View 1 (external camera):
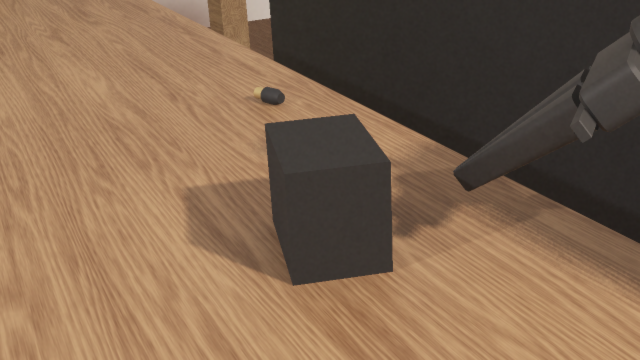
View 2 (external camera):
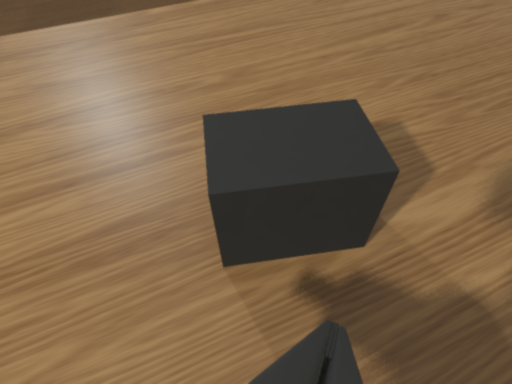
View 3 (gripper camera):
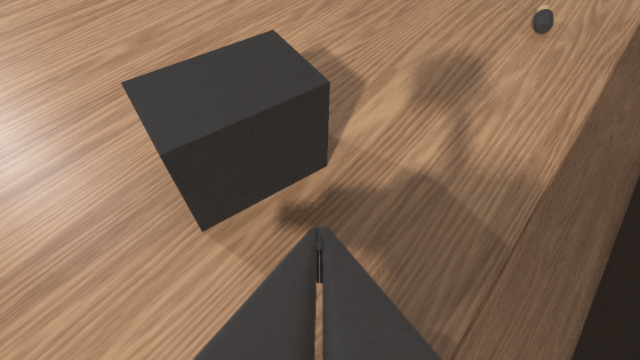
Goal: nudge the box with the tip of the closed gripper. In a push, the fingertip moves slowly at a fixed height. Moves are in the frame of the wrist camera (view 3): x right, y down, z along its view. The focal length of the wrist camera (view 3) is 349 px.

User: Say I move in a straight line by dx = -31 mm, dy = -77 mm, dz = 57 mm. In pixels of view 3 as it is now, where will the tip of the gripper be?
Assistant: (270, 102)

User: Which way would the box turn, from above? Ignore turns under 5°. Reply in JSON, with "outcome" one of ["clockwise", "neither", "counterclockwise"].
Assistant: {"outcome": "counterclockwise"}
